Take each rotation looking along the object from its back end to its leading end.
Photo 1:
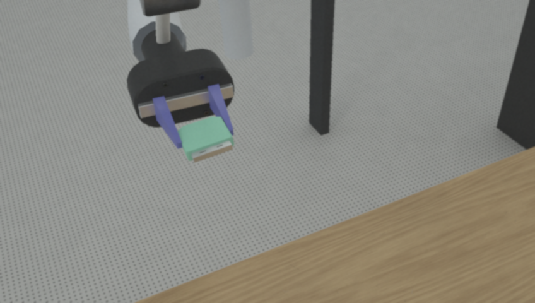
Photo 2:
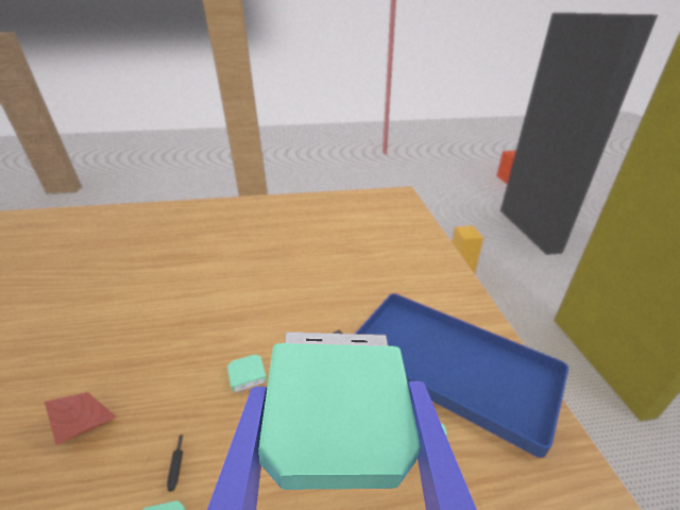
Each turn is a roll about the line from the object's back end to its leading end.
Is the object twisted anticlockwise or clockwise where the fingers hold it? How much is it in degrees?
6 deg clockwise

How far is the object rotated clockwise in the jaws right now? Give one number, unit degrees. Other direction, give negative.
6
